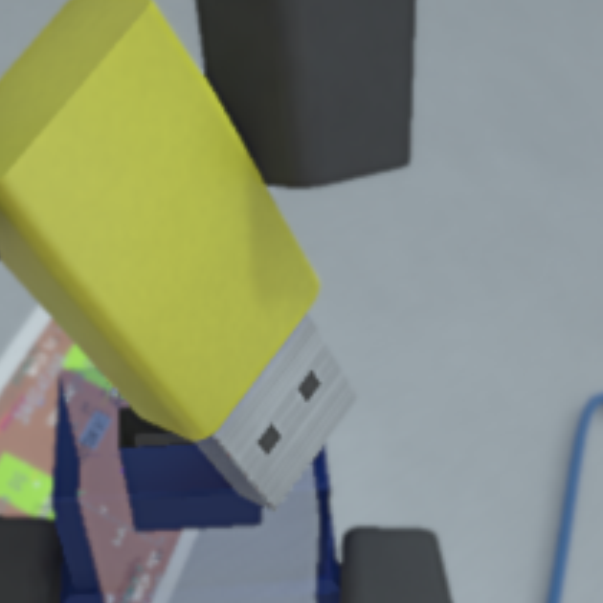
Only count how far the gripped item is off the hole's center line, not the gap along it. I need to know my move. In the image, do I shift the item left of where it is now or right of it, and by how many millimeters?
Left of it, 9 mm
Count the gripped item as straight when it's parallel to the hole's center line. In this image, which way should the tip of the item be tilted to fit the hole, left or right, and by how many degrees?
Left, 25 degrees
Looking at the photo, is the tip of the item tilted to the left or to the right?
To the right.
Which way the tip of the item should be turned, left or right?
It should be turned to the left.
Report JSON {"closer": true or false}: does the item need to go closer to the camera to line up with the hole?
{"closer": false}
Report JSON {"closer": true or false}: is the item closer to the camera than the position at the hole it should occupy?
{"closer": true}
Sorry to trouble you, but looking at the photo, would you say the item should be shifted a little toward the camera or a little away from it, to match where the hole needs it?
away
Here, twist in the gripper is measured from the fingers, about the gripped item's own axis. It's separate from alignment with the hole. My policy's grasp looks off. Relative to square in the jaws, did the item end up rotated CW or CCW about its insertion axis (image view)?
CCW
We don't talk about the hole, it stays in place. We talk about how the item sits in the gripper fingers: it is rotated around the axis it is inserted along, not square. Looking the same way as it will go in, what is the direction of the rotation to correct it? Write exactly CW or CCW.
CW
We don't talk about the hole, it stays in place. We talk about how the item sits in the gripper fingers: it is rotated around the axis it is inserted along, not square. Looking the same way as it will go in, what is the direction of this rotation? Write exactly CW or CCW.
CCW
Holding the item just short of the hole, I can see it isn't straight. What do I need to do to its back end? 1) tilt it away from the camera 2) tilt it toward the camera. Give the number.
1
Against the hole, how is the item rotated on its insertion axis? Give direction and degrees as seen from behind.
Anticlockwise 45°
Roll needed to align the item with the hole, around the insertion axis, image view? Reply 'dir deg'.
cw 45
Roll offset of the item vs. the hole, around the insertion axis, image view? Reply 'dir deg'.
ccw 45
